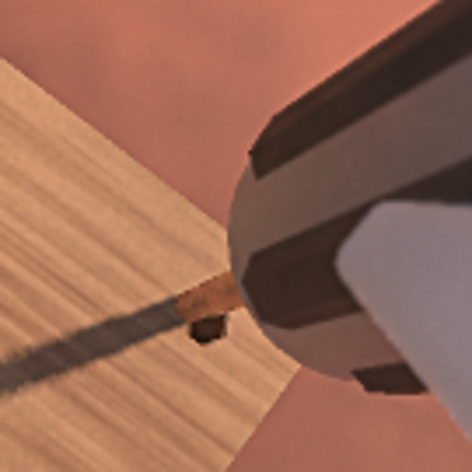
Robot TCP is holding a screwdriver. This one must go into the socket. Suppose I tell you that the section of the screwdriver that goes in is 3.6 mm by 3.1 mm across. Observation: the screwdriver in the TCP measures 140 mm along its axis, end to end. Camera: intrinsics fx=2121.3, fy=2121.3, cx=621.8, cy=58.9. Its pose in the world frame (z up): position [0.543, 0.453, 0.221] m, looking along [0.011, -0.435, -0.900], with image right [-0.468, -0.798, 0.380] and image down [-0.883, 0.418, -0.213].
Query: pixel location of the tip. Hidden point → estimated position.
(191, 306)
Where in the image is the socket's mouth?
(205, 323)
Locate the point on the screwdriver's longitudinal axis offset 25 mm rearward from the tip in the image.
(242, 286)
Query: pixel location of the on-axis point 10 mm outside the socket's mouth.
(226, 313)
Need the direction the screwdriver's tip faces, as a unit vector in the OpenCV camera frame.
[-0.37, 0.18, 0.91]
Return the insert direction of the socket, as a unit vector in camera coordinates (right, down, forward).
[-0.38, 0.21, 0.90]
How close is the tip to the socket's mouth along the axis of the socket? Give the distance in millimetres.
Unclear when looking along the axis: probably 0 to 18 mm. A look from the side would settle it.
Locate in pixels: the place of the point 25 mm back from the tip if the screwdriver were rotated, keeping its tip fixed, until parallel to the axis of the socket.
(245, 276)
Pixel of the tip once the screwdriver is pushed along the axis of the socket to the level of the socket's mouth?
(190, 306)
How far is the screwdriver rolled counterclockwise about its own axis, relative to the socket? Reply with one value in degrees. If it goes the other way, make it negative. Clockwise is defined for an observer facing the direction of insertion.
-4
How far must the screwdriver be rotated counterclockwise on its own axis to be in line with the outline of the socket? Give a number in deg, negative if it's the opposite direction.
4
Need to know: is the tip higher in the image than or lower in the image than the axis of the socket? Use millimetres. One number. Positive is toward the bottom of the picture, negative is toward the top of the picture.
-2
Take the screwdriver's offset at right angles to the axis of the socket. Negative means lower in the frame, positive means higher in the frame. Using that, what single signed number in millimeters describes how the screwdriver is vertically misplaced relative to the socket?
+2 mm
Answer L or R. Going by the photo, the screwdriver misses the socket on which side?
L
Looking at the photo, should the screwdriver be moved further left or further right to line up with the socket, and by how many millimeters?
Further right, 2 mm
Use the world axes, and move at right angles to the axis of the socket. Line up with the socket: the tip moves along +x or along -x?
-x
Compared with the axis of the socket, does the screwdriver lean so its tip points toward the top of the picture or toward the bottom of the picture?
up
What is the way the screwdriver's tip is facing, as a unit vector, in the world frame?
[0.03, -0.03, -1.00]
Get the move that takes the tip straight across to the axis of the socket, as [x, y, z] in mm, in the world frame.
[-2.2, -0.5, 0.0]
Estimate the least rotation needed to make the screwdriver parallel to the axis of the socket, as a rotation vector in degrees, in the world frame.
[2, 2, 0]
